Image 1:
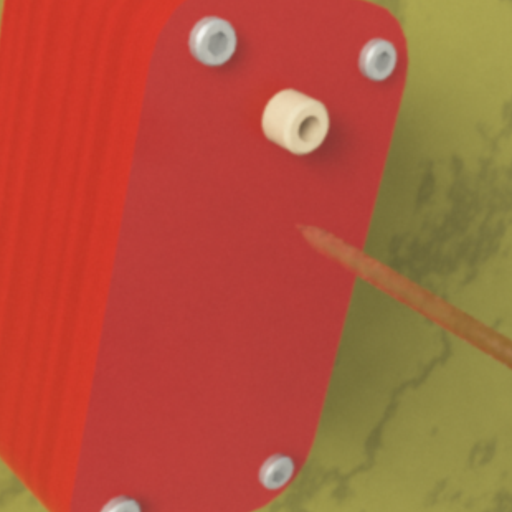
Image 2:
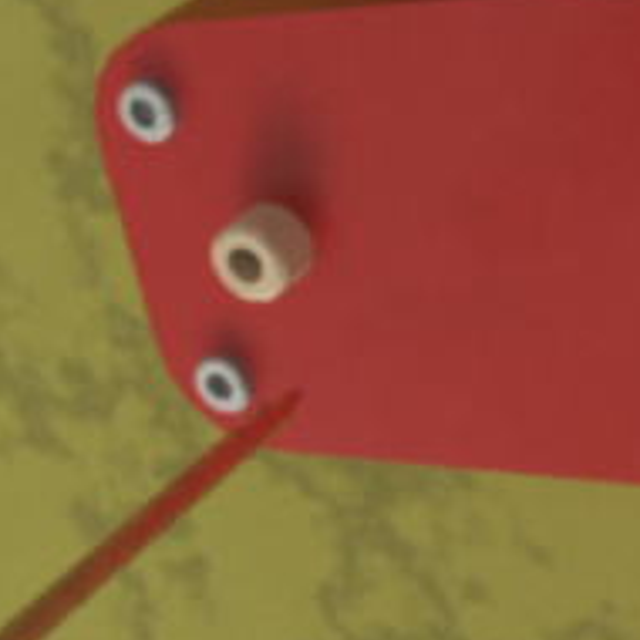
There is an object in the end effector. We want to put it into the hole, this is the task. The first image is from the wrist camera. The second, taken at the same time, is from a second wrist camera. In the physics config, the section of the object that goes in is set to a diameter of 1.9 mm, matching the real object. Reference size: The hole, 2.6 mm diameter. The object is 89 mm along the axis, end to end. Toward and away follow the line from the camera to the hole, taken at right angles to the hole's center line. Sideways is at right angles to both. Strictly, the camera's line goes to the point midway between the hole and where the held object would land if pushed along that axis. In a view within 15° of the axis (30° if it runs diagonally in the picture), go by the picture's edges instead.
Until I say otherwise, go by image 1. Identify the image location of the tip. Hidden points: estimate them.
(297, 226)
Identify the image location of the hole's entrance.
(309, 128)
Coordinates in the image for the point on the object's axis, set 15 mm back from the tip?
(415, 296)
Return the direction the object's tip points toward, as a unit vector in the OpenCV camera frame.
[-0.71, -0.39, 0.58]
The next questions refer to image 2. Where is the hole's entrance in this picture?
(245, 265)
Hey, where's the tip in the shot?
(301, 390)
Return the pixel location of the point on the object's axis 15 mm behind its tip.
(160, 513)
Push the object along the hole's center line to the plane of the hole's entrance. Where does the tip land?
(359, 340)
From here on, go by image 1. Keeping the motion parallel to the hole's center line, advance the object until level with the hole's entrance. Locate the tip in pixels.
(251, 198)
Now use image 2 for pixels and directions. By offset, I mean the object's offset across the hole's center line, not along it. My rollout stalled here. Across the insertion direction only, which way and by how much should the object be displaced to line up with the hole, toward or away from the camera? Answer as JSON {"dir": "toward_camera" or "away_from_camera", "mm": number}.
{"dir": "away_from_camera", "mm": 2.9}
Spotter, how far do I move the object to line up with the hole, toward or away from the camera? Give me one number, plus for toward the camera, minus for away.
-2.9 mm
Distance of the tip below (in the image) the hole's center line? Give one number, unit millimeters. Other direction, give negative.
8.0
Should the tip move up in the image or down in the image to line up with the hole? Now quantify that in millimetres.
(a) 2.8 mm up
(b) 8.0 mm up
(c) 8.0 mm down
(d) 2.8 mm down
b
